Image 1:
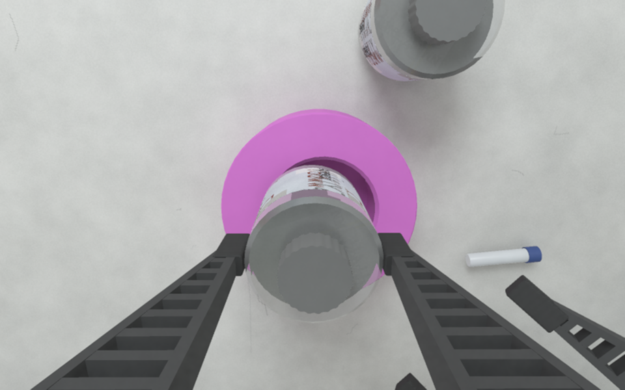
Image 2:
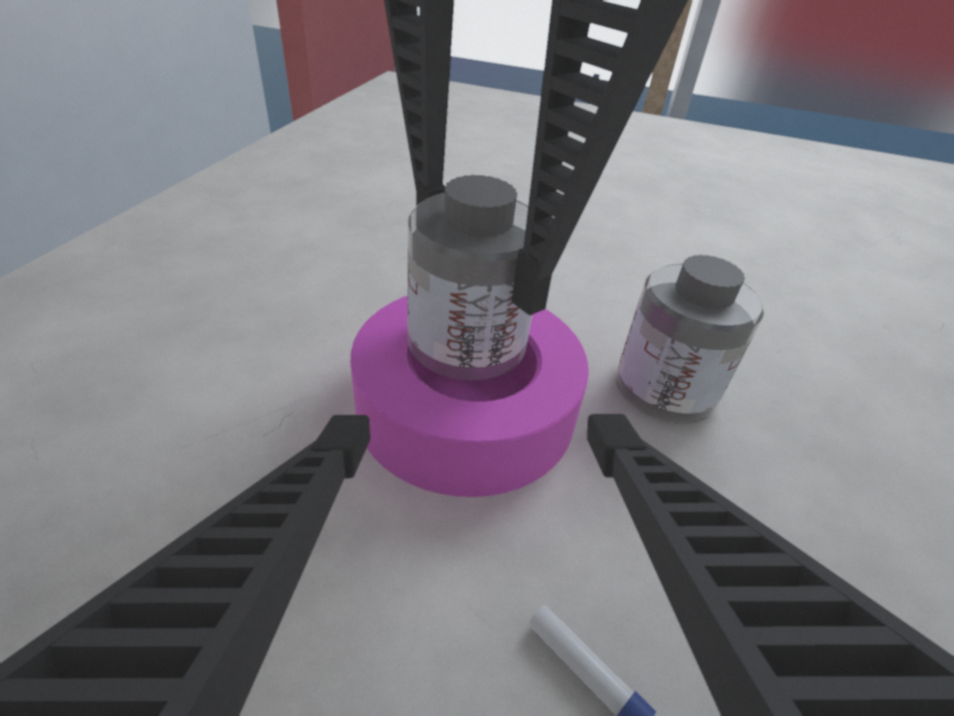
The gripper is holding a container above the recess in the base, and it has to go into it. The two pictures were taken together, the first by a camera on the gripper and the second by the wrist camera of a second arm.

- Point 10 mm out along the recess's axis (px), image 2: (476, 336)
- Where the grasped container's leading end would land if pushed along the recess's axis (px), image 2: (466, 345)
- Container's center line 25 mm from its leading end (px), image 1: (312, 229)
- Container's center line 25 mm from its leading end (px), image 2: (471, 298)
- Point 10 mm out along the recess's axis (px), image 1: (323, 217)
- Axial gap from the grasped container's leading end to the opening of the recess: 2 mm
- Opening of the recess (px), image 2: (475, 353)
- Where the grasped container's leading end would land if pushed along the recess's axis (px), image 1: (311, 211)
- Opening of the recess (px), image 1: (323, 211)

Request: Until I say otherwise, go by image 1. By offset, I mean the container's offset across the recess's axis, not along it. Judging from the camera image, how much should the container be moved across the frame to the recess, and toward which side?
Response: 6 mm toward the right

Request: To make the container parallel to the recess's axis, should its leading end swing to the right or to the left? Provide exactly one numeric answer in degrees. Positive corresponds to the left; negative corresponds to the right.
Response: -1.2

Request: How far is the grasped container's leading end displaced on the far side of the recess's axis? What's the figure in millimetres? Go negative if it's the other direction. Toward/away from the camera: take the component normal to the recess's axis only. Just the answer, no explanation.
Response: 0
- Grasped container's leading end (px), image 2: (466, 342)
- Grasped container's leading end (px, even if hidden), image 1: (311, 213)
